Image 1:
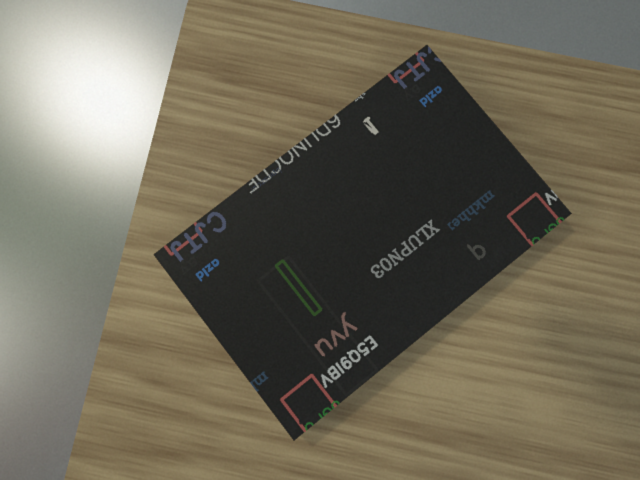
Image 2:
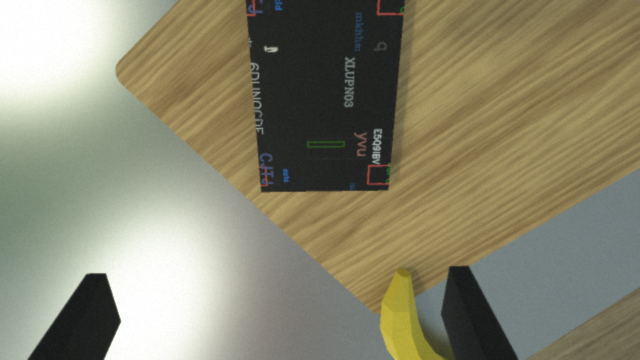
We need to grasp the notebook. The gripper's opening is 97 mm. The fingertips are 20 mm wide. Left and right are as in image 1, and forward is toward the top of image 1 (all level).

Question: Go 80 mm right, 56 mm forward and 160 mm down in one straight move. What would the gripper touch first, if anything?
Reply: Nothing
